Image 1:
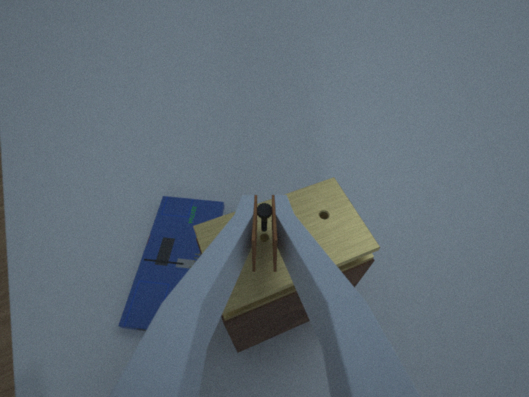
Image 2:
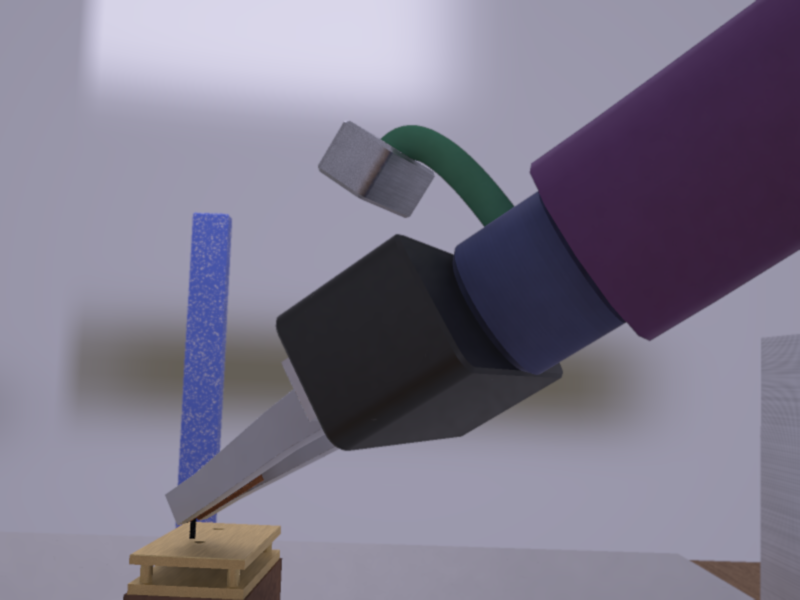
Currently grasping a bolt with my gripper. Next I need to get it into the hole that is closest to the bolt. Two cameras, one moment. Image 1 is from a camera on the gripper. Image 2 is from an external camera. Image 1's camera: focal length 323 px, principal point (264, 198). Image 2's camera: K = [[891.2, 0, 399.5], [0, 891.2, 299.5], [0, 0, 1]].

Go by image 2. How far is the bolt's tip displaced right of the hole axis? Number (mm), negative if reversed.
-3
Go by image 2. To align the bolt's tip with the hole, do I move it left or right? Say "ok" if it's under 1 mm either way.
right
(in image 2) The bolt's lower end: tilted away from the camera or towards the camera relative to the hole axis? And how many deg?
0 degrees
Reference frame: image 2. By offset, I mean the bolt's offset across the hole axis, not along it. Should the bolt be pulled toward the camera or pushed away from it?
pulled
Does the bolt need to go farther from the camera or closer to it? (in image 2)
Closer to the camera, by 2 mm.
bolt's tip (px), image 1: (264, 229)
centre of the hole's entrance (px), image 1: (264, 236)
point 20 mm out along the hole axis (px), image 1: (264, 216)
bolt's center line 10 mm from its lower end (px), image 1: (264, 219)
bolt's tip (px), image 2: (192, 538)
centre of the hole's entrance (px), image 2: (199, 542)
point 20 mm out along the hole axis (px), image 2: (201, 494)
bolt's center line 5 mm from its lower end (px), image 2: (193, 526)
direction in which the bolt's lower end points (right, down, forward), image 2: [-0.04, 0.99, -0.09]
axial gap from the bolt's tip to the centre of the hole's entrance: 1 mm
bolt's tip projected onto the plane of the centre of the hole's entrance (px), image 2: (192, 541)
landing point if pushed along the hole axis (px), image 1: (264, 230)
